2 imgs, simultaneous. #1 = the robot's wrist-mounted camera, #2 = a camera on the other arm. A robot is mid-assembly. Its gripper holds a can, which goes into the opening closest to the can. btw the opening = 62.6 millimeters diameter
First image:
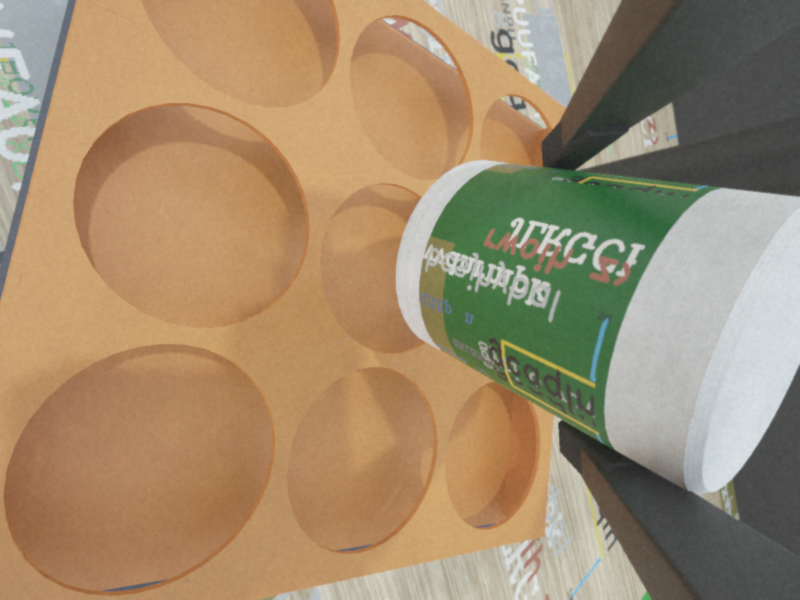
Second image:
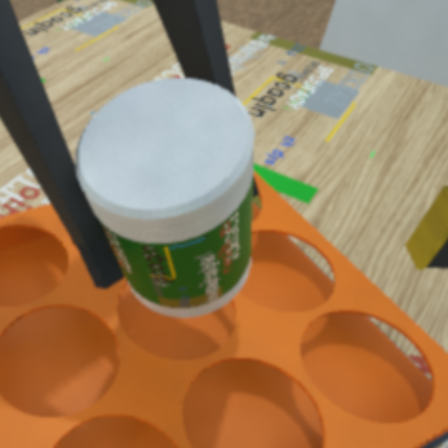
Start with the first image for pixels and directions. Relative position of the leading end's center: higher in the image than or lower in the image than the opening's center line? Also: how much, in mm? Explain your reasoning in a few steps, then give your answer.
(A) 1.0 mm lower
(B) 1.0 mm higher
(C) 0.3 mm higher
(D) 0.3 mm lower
Leading end at [466, 257], opening at [395, 268]
Gap along the axis ≈ 35.7 mm
Pushed straight in, it lands at [396, 265]
Its miss has a component of 2.6 px toward the top of the picture
Scale that way ≈ 2.72 px/mm
Offset = 2.6 / 2.72 = 1.0 mm
Answer: B
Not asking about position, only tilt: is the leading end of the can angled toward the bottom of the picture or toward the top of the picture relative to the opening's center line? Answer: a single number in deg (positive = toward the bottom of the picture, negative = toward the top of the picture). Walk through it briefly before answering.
Leading end at [466, 257]
50 mm back along its center line: [621, 308]
If it were straight, that would be at [628, 236]
The difference has a component of 71.0 px toward the bottom of the picture
At about 4.38 px/mm, that's 71.0 / 4.38 = 16.2 mm
Its rear end leans asin(16.2 / 50) = 19° that way, so its leading end points toward the top of the picture
Answer: -19
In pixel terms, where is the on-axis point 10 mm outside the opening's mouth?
[413, 266]
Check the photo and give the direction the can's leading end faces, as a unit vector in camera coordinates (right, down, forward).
[-0.61, -0.29, 0.73]
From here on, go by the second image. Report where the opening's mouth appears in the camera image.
[176, 308]
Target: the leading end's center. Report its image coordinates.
[186, 261]
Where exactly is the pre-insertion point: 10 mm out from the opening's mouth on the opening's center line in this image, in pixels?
[178, 296]
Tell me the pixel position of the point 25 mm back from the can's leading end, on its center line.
[180, 232]
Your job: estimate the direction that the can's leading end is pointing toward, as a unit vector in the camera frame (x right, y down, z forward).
[0.23, 0.44, 0.87]
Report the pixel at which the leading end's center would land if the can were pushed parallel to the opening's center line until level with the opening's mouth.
[177, 307]
